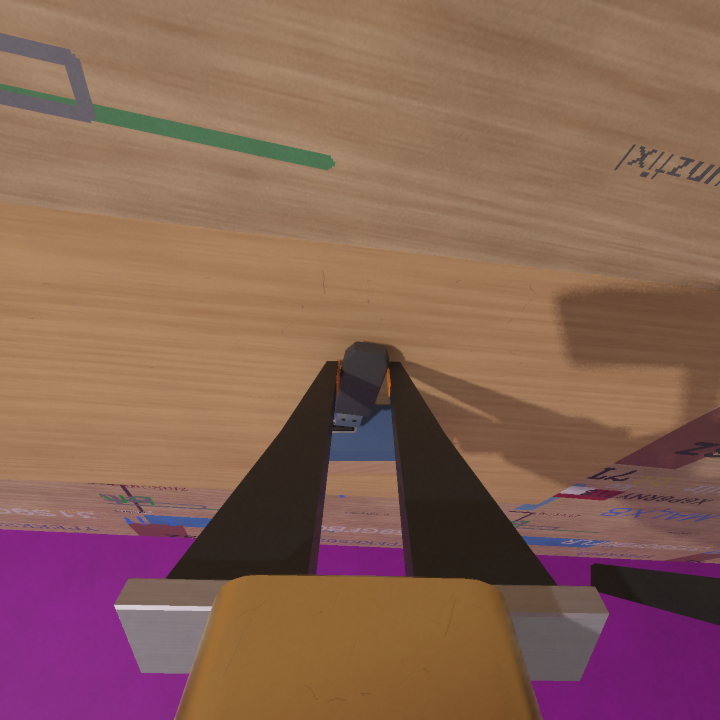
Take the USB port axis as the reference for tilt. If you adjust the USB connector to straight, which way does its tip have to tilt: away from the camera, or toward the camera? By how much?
Away from the camera, 7 degrees
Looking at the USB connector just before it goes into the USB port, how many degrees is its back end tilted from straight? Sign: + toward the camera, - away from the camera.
-7°
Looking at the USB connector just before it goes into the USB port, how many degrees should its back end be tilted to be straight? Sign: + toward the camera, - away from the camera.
+7°
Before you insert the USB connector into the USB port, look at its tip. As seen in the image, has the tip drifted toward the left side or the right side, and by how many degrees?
The left side, 12 degrees
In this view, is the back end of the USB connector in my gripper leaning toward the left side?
No
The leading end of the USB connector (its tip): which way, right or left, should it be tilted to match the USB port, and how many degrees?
Right, 12°
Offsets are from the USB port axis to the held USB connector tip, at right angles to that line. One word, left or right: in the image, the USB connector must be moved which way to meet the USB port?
left
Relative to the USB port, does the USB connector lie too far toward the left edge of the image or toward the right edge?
It lies too far toward the right edge.
